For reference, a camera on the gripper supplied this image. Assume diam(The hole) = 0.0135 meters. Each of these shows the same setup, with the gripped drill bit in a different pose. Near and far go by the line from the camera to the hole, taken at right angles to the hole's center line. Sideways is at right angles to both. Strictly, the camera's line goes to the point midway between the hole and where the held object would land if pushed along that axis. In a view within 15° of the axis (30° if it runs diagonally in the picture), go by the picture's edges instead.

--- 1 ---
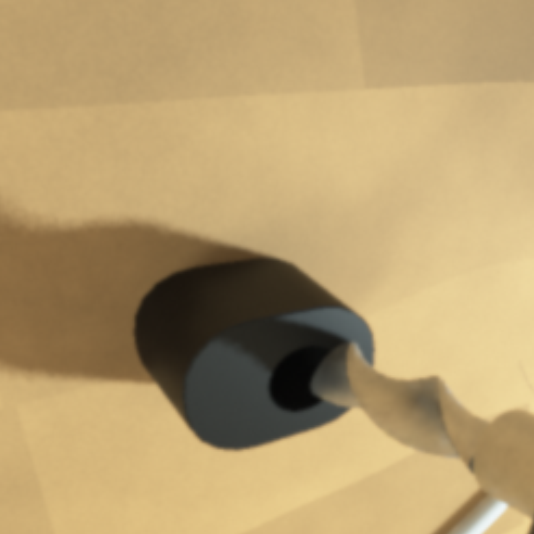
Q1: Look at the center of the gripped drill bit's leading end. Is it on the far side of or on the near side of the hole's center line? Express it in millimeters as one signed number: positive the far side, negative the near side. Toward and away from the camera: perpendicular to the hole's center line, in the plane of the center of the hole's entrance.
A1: +2

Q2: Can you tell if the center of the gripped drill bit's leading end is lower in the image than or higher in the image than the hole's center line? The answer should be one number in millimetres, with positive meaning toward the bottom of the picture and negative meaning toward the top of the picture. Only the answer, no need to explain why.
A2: -5

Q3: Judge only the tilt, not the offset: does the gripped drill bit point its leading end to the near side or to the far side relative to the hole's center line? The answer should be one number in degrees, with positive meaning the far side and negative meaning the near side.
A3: +14

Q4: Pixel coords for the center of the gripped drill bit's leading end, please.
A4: (334,367)

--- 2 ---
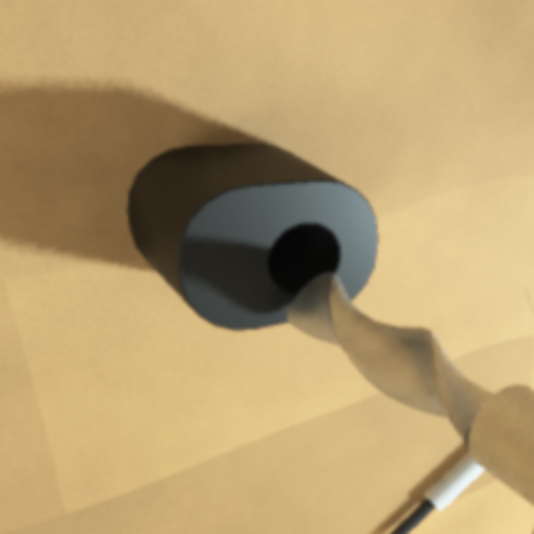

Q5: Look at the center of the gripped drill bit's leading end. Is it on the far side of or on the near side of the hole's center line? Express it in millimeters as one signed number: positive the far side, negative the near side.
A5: +4

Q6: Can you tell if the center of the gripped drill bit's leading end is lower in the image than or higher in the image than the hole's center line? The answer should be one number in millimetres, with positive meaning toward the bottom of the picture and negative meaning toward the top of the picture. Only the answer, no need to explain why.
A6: +5

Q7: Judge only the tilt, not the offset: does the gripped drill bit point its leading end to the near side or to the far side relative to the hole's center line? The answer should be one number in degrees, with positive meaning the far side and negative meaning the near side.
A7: +4

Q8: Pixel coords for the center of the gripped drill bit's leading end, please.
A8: (312,298)

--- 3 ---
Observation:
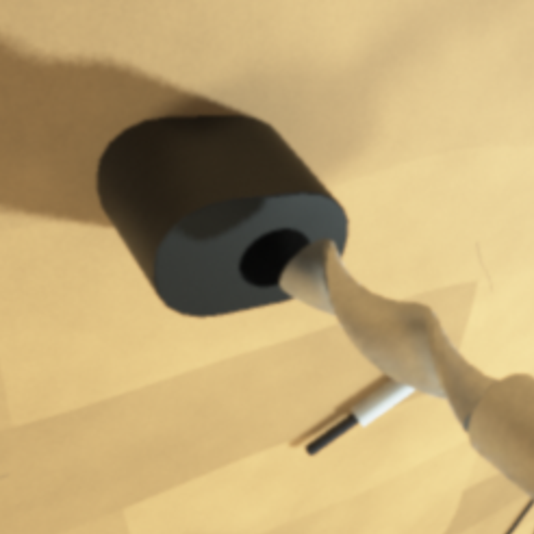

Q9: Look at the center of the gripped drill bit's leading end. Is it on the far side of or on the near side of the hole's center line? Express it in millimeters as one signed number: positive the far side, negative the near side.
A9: -5

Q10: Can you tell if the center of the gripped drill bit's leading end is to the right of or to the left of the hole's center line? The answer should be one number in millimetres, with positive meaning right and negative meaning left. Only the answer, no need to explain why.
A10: +4

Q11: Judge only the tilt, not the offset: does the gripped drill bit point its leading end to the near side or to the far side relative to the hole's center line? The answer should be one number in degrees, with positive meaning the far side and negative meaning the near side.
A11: +17

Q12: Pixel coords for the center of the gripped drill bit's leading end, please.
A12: (306,264)

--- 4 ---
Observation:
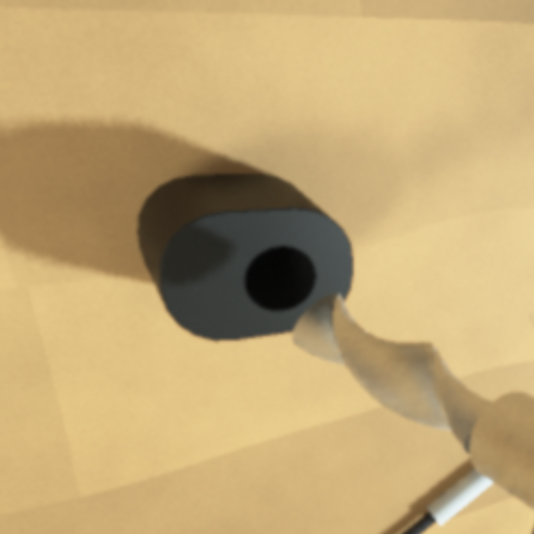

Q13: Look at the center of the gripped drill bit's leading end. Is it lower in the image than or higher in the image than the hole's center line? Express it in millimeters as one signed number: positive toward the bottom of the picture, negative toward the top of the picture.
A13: +2

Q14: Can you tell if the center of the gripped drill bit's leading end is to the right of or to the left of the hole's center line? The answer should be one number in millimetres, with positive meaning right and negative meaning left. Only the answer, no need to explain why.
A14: +1

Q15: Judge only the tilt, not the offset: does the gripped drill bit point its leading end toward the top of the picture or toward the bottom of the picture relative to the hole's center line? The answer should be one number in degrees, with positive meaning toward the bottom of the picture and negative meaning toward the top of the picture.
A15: +5

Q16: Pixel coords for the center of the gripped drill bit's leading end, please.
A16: (316,319)

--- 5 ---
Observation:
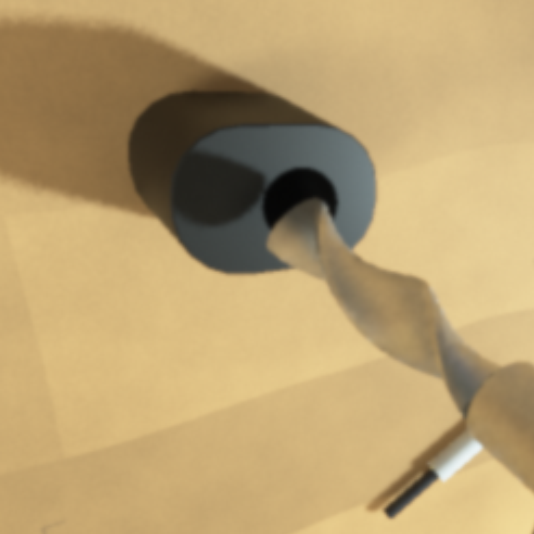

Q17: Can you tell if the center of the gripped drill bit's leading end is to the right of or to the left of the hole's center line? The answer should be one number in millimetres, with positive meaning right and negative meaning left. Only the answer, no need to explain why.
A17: -4

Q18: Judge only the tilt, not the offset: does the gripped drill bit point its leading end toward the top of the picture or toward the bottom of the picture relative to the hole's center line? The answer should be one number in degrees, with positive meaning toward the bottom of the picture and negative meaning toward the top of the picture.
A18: -6

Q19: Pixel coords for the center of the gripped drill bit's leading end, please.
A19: (295,224)

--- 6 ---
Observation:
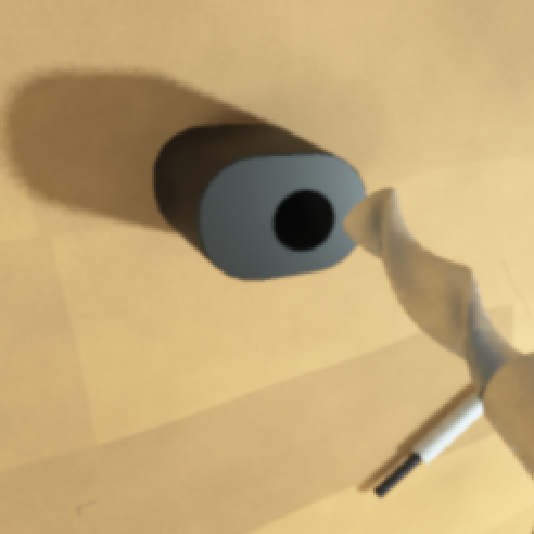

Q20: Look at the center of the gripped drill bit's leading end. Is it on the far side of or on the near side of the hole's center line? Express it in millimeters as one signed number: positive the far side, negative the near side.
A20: -7

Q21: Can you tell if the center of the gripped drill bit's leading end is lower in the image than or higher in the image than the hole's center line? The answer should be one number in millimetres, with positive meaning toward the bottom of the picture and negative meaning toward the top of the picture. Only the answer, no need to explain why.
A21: -8

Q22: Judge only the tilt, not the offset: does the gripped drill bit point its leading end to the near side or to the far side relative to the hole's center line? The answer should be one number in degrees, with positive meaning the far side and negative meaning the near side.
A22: +4

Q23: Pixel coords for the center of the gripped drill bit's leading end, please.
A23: (370,210)

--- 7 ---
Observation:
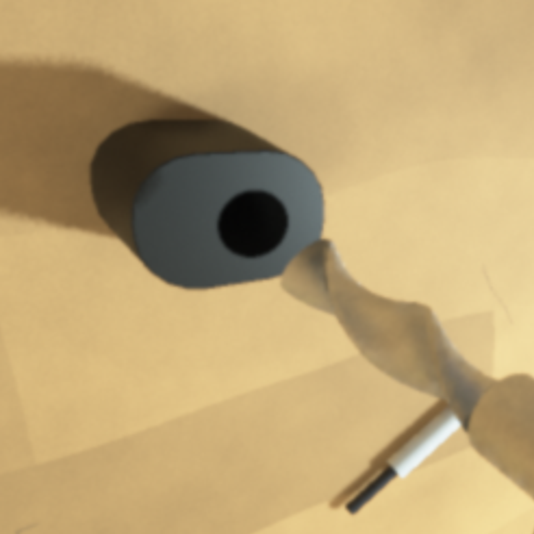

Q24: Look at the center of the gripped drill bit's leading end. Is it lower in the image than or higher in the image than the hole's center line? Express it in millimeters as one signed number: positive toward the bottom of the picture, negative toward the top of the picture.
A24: 0

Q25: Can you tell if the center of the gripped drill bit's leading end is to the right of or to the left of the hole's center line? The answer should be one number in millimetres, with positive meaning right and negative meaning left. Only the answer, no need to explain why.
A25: 0

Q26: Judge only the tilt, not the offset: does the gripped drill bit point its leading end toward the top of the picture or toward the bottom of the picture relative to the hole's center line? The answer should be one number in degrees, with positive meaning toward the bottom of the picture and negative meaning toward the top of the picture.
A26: 0

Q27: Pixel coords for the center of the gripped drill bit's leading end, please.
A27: (306,264)

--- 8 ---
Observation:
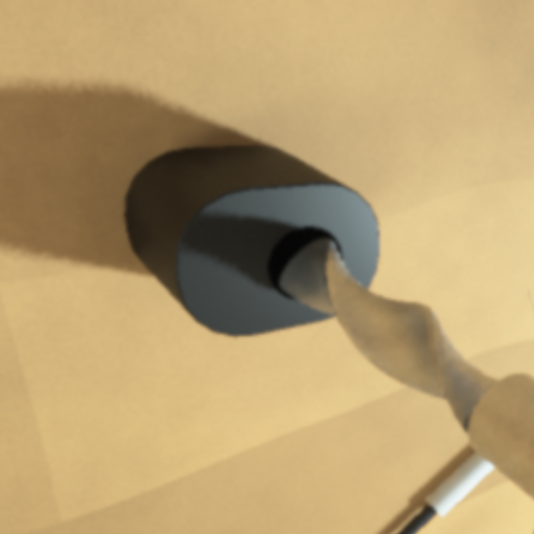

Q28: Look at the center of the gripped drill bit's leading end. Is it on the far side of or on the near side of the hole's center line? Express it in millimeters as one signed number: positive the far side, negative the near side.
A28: 0

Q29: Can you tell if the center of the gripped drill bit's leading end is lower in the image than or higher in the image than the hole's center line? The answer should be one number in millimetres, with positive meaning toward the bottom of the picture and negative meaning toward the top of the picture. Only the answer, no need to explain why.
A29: 0

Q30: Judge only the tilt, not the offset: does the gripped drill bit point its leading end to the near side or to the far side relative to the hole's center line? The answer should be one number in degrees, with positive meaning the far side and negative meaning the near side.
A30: 0

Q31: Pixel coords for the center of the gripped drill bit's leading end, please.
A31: (306,264)
